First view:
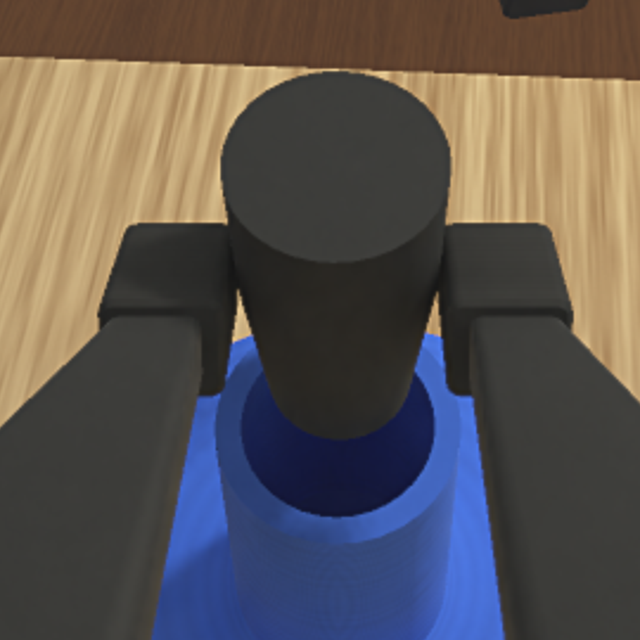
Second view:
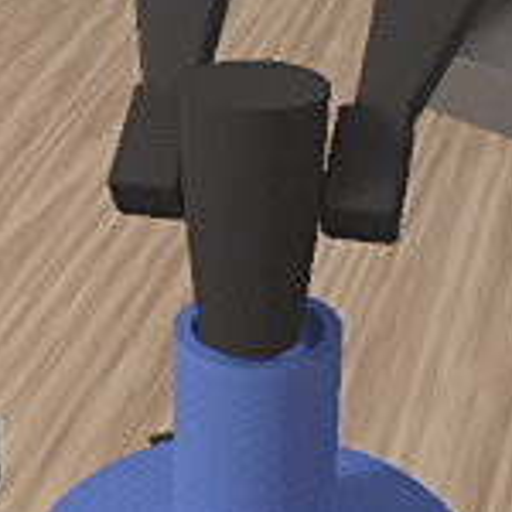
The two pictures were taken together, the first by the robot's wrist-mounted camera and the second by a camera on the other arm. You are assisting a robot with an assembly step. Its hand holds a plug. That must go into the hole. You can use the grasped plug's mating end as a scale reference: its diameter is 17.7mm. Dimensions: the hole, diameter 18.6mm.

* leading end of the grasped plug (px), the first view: (339, 373)
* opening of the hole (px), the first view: (338, 423)
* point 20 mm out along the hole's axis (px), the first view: (335, 317)
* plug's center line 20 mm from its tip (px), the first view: (337, 263)
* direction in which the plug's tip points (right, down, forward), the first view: [0.00, 0.66, 0.75]
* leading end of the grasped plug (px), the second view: (249, 332)
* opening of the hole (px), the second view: (258, 325)
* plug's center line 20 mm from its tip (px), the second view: (253, 197)
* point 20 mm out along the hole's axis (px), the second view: (261, 193)
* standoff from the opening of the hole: 1.4 mm
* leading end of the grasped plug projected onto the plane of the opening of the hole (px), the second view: (249, 341)
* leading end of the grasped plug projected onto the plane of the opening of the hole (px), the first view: (340, 379)

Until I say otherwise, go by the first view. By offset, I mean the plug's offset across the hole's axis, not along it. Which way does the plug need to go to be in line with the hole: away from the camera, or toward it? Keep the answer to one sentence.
It needs to go toward the camera.

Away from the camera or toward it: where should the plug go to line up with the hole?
Toward it

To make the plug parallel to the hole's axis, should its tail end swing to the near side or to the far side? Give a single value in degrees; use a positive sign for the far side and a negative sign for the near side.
0
